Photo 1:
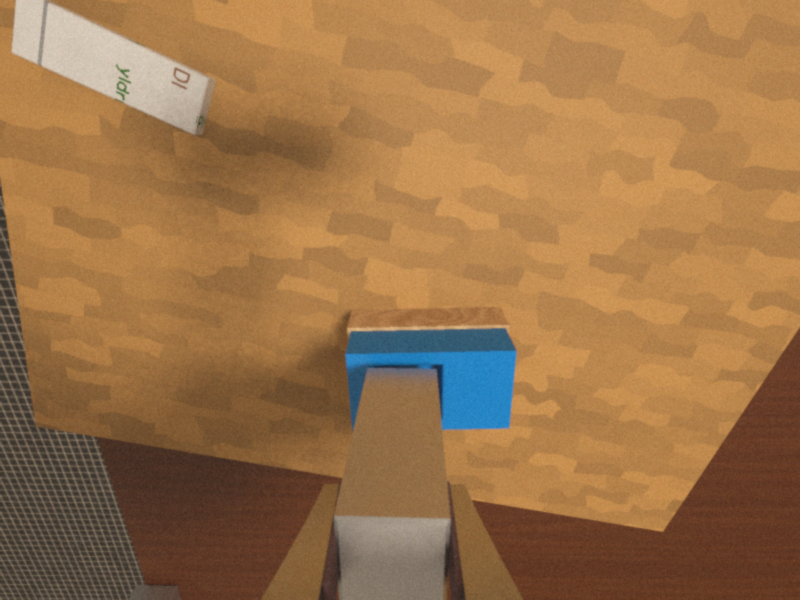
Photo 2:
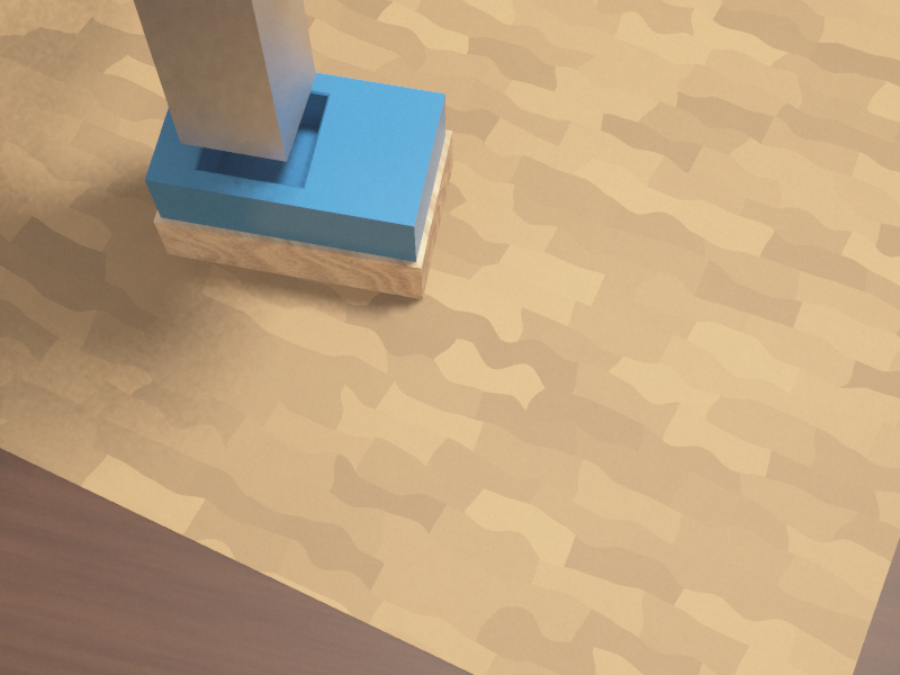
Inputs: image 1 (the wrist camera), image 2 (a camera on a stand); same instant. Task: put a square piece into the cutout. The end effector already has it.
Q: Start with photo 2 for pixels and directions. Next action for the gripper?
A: Swing the square piece's tail end 5° toward the camera, pivoting on its tip. Move the square piece 2.1 mm right and 3.7 mm toward the camera. Then guide it straight in.
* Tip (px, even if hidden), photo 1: [401, 396]
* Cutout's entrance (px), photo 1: [409, 393]
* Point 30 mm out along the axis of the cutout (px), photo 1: [410, 439]
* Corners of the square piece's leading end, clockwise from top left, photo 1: [370, 368], [433, 370], [432, 423], [371, 422]
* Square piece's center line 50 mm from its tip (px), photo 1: [397, 476]
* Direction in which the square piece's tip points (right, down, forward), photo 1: [0.03, -0.32, 0.95]
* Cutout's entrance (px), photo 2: [262, 131]
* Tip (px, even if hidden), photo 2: [249, 111]
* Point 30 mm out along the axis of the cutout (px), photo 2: [247, 69]
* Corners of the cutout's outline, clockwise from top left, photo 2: [224, 77], [327, 94], [302, 186], [196, 168]
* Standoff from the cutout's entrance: 5.4 mm
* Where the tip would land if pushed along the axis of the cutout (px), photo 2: [252, 122]
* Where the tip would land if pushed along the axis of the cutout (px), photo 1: [401, 389]

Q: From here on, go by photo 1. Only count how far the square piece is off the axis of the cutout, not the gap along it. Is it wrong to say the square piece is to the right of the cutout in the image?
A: Yes

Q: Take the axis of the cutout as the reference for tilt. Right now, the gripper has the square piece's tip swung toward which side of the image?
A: Right

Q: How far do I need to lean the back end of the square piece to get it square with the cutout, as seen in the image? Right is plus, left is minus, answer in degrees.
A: 2°
